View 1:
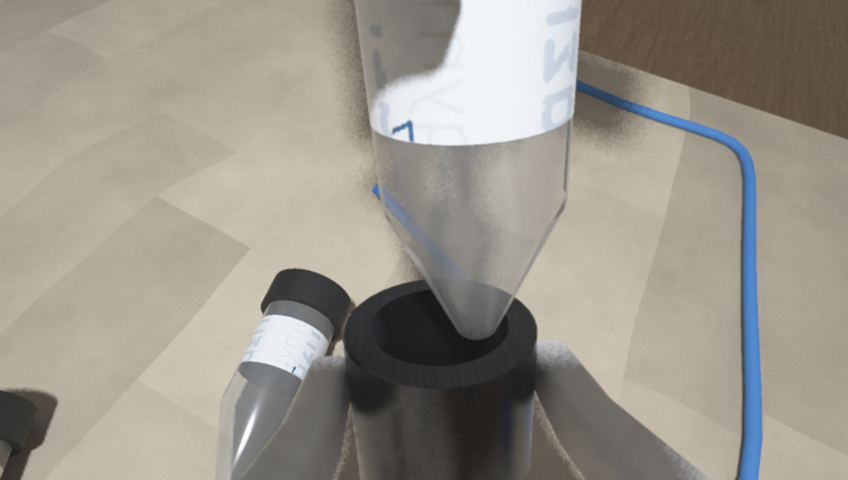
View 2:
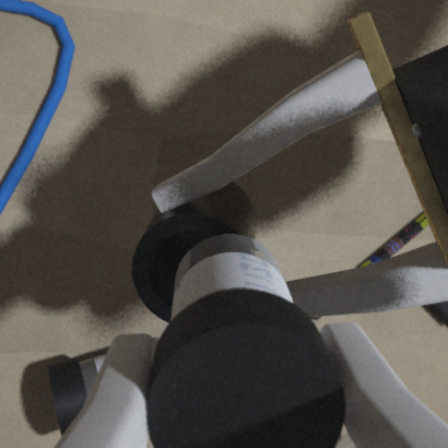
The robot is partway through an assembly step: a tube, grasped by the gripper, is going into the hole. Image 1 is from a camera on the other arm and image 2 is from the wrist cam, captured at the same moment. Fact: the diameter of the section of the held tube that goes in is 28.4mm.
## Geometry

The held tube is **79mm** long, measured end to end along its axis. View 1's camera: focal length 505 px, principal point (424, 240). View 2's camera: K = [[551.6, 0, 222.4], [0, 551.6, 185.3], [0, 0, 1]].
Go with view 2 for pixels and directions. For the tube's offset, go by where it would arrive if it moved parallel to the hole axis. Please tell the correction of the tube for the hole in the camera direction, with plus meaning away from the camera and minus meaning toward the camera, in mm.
+13.3 mm

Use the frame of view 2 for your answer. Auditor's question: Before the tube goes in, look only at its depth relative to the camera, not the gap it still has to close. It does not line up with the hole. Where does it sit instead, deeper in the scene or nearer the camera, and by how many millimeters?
Nearer the camera, 13.3 mm

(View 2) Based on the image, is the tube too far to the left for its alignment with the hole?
No

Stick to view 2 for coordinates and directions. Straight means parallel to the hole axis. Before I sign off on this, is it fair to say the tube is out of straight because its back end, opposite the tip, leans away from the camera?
No

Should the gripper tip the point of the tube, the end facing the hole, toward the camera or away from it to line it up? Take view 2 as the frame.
Toward the camera

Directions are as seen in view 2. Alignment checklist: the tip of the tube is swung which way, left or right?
left
